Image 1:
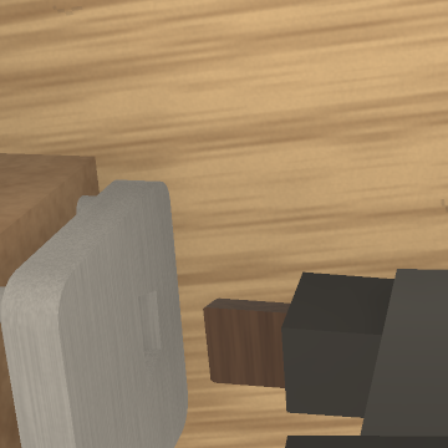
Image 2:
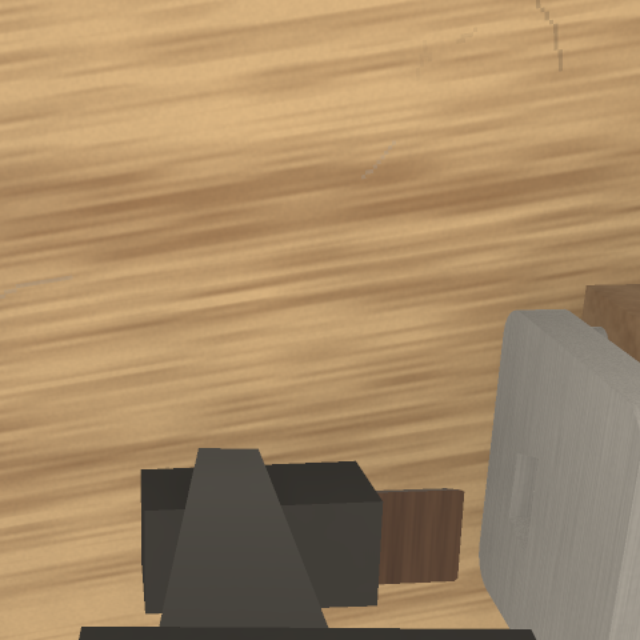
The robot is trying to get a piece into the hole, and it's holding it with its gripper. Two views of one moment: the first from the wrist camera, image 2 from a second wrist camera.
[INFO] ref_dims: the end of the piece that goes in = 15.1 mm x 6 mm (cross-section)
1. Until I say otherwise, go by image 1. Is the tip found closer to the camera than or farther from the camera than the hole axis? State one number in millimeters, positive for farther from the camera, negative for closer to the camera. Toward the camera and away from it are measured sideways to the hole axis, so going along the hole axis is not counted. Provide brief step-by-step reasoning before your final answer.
Image 1: tip at [212, 334], hole at [151, 331]
Image 2: tip at [454, 527], hole at [522, 496]
Let g be the gap along the axis, d the offset away from image 1's camera, and s the offset downward in image 1
s ≈ 0.0 mm
In image 1 it looks 9.8 mm out along the axis: 0.94 g + 0.34 d = 9.8
In image 2 it looks 4.2 mm across the axis (down is positive): -0.88 d - 0.47 s = 4.2
Solving: g = 12.2 mm, d = -4.8 mm
So: -4.8

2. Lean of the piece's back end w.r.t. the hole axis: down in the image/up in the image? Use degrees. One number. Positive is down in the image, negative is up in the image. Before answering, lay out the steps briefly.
Tip at [212, 334]
20 mm back along its center line: [331, 343]
If it were straight, that would be at [331, 340]
The difference has a component of 2.7 px down in the image
At about 6.24 px/mm, that's 2.7 / 6.24 = 0.4 mm
Its back end leans asin(0.4 / 20) = 1° that way, so its tip points up in the image
So: 1

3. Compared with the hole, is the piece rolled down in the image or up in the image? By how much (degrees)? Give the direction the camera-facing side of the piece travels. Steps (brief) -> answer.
Across its tip, its midline runs from [208, 299] to [215, 368]
Matched to the hole, that would run from [209, 296] to [214, 371]
So it's rolled about 6° down in the image
So: 6 degrees down

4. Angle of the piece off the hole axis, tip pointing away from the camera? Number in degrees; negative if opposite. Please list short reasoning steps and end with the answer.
If it were straight, the piece would be seen about 74° from end-on
It's seen about 73° from end-on
Its back end leans 74 - 73 = 1° closer to the camera, so its tip points farther from the camera
So: 1
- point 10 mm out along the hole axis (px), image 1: [207, 334]
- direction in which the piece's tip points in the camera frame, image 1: [-0.99, -0.05, 0.10]
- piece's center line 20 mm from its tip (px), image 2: [327, 532]
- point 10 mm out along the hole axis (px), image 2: [460, 499]
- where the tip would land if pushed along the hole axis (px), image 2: [530, 524]
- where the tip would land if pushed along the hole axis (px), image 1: [141, 330]

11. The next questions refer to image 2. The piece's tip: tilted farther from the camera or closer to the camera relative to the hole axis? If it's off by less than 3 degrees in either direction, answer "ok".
ok

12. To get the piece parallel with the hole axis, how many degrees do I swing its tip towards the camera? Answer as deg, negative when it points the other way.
1
